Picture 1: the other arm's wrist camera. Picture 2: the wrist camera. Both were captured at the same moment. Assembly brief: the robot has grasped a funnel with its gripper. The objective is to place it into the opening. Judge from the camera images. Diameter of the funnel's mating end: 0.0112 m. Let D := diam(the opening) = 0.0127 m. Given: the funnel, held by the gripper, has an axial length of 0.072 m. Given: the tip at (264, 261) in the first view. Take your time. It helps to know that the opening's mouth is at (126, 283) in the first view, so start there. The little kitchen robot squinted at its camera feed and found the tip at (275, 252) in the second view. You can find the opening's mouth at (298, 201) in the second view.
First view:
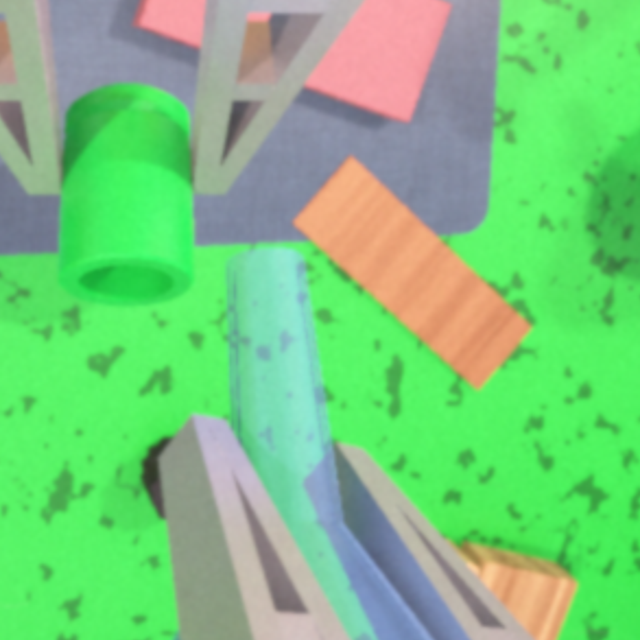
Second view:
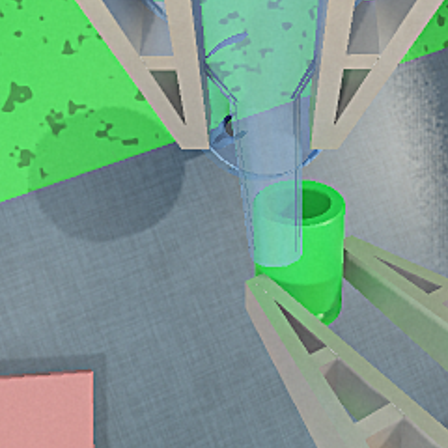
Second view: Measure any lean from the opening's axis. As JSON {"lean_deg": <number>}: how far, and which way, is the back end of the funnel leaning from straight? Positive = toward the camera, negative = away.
{"lean_deg": -2}
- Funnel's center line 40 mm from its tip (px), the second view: (259, 26)

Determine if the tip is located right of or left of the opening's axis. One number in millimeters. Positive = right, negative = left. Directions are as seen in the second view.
-4.2

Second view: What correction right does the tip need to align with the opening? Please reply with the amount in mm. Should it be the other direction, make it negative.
4.2
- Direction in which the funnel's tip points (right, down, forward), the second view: [0.08, 0.90, 0.44]
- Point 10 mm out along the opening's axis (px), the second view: (299, 156)
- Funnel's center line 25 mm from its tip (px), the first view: (284, 484)

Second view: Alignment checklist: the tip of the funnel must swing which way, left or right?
left

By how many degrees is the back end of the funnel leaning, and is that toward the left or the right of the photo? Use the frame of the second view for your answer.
3°, toward the left.
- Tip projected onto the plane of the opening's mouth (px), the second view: (276, 266)
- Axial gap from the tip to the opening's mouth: 3.1 mm
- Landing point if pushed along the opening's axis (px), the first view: (262, 237)

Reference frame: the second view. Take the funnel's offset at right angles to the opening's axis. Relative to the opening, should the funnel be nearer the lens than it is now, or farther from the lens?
Farther

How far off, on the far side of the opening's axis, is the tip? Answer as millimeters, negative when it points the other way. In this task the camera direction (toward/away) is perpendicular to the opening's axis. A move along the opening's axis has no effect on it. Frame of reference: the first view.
-13.6

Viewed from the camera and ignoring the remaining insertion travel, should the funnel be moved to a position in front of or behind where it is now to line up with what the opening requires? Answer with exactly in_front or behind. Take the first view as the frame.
behind
